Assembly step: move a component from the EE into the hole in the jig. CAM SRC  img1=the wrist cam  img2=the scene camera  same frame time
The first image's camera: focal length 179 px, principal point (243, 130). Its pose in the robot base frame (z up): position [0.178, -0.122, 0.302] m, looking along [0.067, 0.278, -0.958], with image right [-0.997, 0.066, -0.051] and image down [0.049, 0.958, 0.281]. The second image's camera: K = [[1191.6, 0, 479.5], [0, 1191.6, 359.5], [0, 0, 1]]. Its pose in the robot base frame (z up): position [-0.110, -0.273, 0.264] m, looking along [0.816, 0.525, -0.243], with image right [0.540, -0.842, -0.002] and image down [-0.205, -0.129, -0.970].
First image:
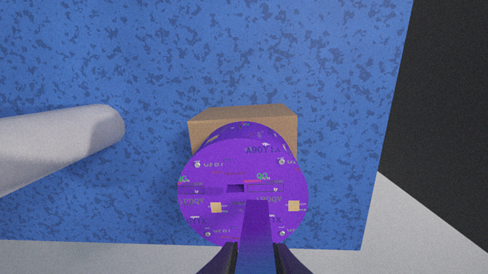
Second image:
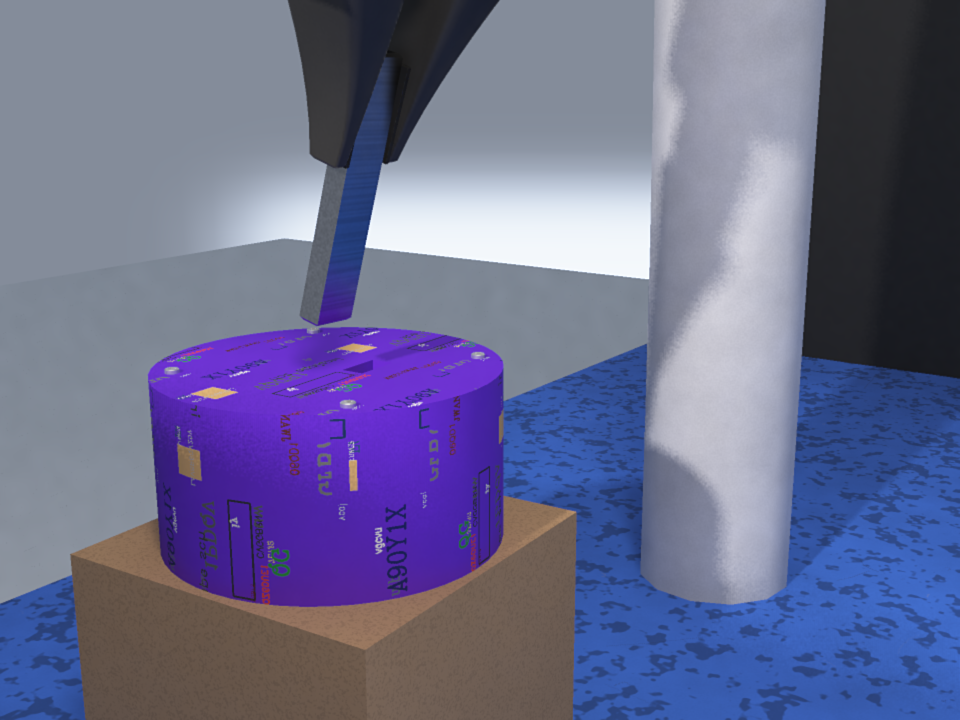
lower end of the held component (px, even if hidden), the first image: (257, 204)
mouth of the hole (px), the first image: (234, 188)
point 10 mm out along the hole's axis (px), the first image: (233, 195)
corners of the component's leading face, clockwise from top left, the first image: (248, 200), (266, 200), (266, 208), (248, 207)
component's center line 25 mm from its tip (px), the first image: (256, 221)
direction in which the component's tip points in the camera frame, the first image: [0.09, -0.03, 1.00]
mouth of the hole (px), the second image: (367, 366)
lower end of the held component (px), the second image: (325, 319)
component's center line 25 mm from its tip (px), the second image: (338, 246)
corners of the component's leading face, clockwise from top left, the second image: (303, 319), (332, 313), (346, 319), (316, 326)
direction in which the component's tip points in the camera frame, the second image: [-0.22, 0.91, 0.35]
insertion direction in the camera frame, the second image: [0.00, 0.97, 0.24]
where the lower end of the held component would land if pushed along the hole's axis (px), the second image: (327, 378)
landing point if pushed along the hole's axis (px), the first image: (256, 189)
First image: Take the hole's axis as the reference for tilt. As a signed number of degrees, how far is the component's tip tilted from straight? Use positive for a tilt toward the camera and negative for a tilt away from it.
-14°
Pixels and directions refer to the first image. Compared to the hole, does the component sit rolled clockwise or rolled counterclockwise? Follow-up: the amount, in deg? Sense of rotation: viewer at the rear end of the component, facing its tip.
2° clockwise
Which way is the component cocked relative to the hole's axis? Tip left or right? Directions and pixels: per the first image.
right
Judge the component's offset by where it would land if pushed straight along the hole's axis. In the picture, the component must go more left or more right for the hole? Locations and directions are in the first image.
More left
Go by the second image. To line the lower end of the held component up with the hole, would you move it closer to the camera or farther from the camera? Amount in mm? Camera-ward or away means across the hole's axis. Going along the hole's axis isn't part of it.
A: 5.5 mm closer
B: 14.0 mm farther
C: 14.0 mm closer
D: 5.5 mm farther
B
